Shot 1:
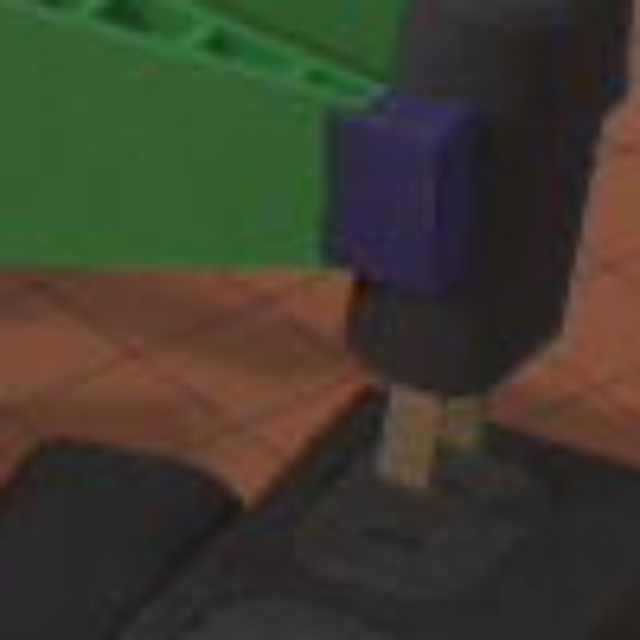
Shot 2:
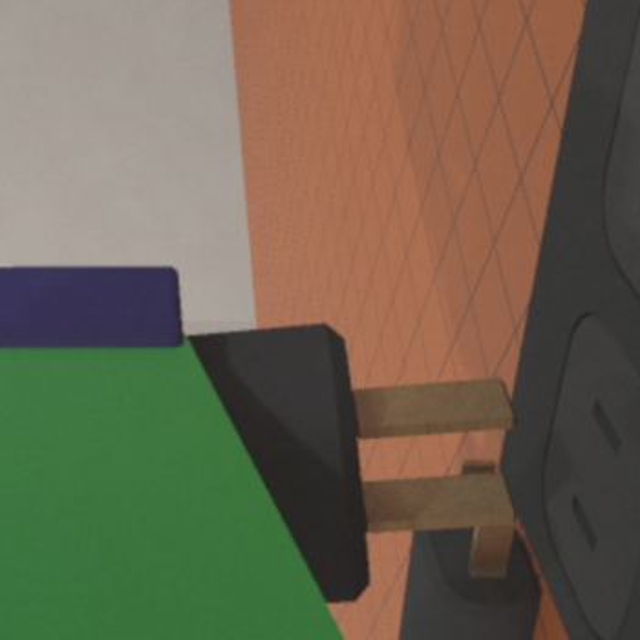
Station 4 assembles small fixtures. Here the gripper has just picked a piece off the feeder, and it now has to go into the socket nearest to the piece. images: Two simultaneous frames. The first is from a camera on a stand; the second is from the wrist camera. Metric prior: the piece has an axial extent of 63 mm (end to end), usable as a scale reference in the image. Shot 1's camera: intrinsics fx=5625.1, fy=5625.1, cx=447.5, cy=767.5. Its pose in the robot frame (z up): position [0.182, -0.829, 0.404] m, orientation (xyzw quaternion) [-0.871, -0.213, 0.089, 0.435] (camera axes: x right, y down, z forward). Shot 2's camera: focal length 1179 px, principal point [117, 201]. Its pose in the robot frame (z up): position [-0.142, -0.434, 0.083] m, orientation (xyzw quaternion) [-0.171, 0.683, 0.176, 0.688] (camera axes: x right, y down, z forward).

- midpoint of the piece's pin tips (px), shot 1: [428, 463]
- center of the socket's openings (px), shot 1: [422, 512]
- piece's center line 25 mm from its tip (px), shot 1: [465, 267]
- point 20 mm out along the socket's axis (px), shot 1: [426, 366]
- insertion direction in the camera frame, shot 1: [-0.03, 0.79, 0.61]
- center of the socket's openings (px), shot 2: [594, 475]
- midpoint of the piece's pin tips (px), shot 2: [510, 450]
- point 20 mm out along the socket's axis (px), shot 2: [399, 476]
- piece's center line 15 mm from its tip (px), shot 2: [363, 461]
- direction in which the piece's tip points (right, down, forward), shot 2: [0.98, -0.11, -0.15]
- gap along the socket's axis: 8.5 mm
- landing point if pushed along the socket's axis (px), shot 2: [593, 450]
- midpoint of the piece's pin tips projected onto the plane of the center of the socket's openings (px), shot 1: [425, 524]
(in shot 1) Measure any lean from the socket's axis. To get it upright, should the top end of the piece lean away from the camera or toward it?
toward
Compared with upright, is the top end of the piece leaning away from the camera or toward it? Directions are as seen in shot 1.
away
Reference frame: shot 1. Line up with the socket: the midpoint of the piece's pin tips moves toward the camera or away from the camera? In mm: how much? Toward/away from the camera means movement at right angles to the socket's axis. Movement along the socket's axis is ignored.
2.5 mm away
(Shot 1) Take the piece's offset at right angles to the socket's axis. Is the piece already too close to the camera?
Yes
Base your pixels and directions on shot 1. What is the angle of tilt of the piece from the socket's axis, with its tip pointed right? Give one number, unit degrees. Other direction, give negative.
-7.8
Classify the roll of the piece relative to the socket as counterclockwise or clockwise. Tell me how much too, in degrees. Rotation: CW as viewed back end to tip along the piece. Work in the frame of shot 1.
0.0°
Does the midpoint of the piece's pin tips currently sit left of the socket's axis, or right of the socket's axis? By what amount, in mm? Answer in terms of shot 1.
0.5 mm right
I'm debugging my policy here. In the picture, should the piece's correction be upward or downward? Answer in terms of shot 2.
Downward
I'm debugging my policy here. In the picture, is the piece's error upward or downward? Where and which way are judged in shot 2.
Upward
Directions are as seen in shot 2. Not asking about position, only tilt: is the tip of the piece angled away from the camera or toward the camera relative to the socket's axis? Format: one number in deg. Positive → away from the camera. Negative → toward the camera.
-9.2
